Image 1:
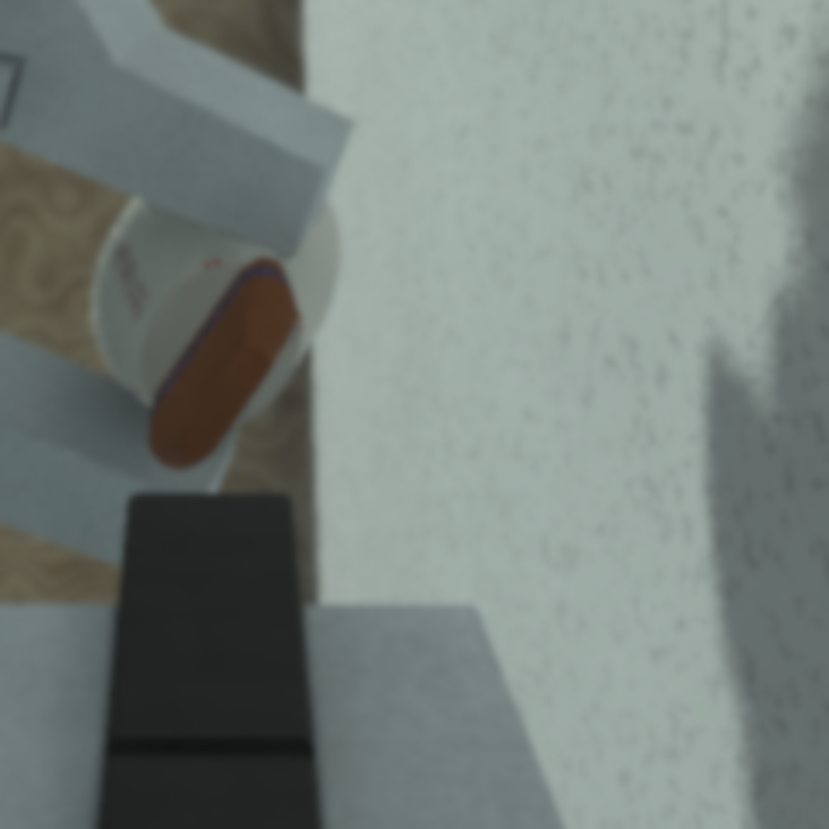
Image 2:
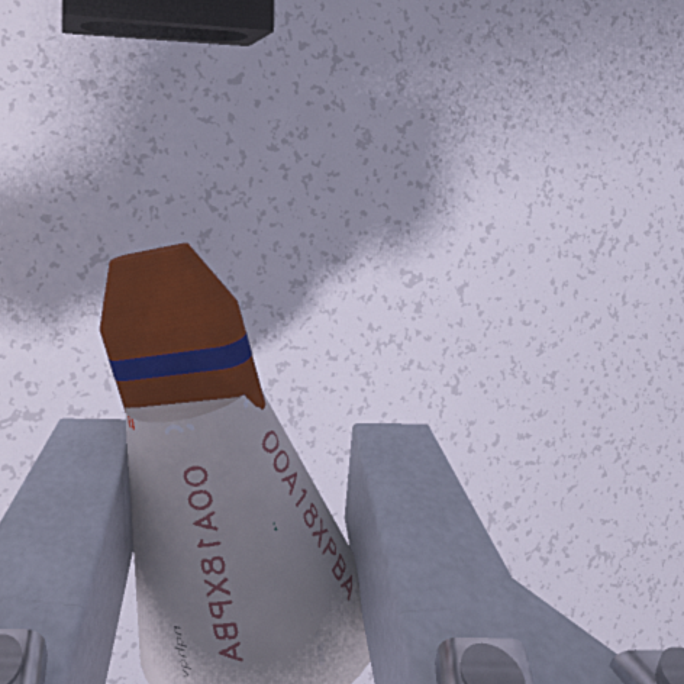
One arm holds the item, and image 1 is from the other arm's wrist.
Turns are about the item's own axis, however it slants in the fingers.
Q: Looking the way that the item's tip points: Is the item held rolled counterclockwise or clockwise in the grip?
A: counterclockwise
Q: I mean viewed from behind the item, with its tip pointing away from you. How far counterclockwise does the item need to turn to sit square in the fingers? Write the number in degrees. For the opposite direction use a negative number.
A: -16
